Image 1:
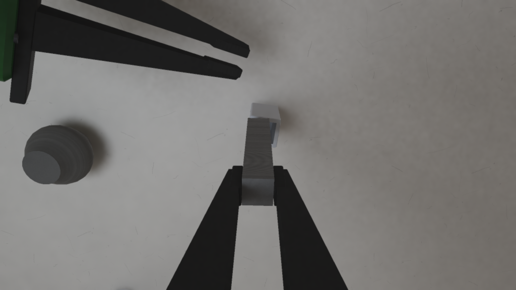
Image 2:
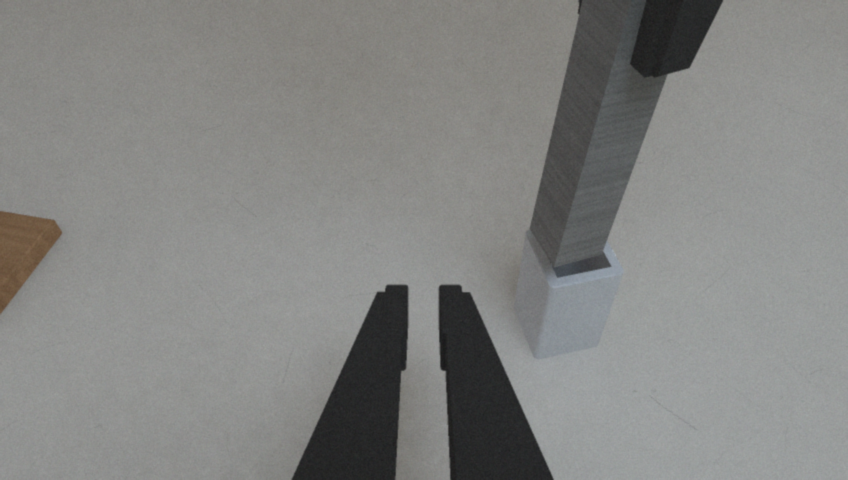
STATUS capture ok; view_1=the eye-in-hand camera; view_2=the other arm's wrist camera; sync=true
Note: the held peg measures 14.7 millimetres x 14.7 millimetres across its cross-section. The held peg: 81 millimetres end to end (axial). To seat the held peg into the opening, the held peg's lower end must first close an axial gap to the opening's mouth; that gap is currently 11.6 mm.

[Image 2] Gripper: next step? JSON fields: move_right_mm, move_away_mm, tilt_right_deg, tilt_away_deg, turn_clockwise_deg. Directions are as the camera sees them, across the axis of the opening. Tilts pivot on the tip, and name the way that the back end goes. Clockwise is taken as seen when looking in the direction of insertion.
{"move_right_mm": 2.9, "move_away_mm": 7.6, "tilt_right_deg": -2, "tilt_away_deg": -2, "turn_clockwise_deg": 7}
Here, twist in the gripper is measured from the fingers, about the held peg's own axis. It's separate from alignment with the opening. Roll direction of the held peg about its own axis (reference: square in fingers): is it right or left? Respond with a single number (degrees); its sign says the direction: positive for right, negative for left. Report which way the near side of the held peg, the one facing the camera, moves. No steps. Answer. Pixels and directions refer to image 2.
-1
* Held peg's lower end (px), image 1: [258, 128]
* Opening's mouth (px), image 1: [263, 132]
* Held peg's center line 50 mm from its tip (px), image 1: [257, 161]
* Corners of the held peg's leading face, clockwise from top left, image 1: [247, 117], [269, 118], [268, 138], [247, 137]
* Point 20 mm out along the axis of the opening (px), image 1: [264, 141]
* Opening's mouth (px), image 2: [573, 250]
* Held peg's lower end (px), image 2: [565, 241]
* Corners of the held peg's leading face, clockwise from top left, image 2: [529, 228], [575, 217], [601, 254], [553, 267]
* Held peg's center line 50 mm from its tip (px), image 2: [610, 90]
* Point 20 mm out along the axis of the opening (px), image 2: [585, 203]
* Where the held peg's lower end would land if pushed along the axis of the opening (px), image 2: [559, 267]
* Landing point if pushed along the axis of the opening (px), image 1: [258, 123]
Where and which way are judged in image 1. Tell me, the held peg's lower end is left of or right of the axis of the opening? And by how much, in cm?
Left, 0.4 cm
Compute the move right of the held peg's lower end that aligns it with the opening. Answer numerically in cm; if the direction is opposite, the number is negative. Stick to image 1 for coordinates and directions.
0.4
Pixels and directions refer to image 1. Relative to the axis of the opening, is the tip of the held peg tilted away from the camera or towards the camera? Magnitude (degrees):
Towards, 3°
